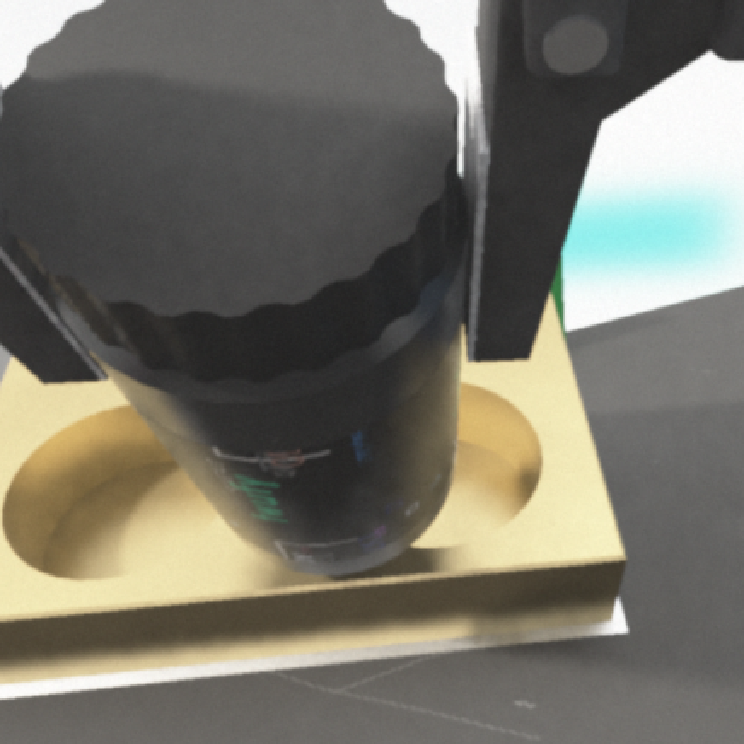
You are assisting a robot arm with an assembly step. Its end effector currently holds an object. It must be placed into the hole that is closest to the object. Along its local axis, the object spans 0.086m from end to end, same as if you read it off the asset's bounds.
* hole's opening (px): (433, 456)
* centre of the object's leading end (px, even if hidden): (335, 458)
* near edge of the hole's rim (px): (449, 546)
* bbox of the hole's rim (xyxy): [325, 379, 542, 547]
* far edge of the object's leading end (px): (326, 362)
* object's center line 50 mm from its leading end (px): (292, 319)
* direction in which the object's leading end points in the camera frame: [-0.03, 0.42, 0.91]
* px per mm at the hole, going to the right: 4.6
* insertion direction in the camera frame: [0.00, 0.69, 0.73]
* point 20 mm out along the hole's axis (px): (430, 391)
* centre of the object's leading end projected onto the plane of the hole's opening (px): (346, 512)
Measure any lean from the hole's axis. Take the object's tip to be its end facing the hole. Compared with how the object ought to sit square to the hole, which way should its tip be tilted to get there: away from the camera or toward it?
Toward it
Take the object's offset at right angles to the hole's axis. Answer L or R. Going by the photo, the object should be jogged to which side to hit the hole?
R
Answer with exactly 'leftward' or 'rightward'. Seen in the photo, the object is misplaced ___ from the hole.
leftward
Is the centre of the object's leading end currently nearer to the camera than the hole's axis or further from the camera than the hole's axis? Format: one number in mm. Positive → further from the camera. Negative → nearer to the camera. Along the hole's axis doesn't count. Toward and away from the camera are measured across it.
-12
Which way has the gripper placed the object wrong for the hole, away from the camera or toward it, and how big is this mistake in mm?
Toward the camera, 12 mm.
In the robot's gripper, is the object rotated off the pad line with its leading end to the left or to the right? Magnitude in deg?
0°
